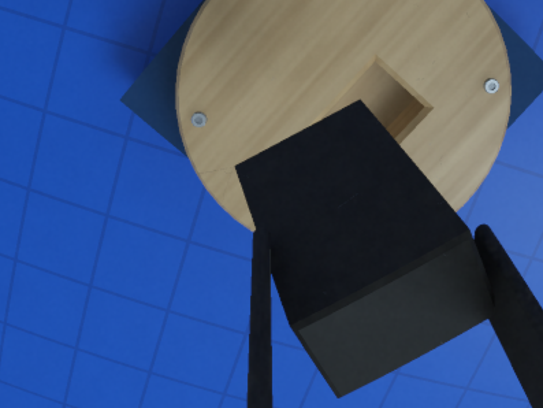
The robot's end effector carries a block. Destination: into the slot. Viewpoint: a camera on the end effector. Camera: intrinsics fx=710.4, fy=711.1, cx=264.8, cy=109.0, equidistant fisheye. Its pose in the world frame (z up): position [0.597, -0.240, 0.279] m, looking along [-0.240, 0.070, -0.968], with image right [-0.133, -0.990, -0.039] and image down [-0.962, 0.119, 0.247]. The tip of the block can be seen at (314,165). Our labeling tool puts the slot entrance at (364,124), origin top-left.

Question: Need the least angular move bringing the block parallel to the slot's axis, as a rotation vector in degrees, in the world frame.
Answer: [-12, 10, 0]

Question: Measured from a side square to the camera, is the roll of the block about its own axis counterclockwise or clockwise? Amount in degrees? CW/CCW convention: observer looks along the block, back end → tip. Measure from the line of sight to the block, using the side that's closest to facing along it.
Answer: clockwise, 2°

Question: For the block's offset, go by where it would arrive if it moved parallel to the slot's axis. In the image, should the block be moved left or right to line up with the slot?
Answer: Right

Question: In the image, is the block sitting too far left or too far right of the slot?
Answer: Left

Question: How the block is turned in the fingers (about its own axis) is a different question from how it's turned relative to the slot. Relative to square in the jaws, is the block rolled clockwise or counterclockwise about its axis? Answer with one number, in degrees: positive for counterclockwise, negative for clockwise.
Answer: 26

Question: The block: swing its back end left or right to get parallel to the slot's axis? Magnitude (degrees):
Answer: left, 11°

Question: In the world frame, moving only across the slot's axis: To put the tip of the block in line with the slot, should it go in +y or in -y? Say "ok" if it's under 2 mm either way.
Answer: -y

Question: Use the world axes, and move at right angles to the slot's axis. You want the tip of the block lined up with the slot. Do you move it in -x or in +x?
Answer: -x

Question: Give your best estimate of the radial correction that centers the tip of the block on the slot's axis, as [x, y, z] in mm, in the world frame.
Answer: [-8.1, -17.6, 0.0]

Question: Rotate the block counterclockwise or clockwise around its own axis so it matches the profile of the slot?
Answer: counterclockwise

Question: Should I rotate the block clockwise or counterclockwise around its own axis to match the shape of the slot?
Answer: counterclockwise

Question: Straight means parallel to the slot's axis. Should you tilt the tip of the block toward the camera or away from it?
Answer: away

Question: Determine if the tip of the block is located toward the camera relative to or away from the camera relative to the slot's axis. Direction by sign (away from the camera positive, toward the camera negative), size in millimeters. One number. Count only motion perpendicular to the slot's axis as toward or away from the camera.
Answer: -10.1

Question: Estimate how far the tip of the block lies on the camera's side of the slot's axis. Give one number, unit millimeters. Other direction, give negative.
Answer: 10.1
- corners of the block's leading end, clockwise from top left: (239,165), (356,102), (385,165), (274,225)
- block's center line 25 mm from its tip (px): (342,215)
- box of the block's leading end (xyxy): [239, 102, 385, 225]
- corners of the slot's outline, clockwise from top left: (375,62), (426,108), (353,184), (302,140)
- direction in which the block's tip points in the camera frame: [-0.19, -0.37, 0.91]
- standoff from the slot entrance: 59.7 mm
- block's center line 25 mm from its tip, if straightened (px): (317,202)
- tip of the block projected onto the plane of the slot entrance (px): (309,107)
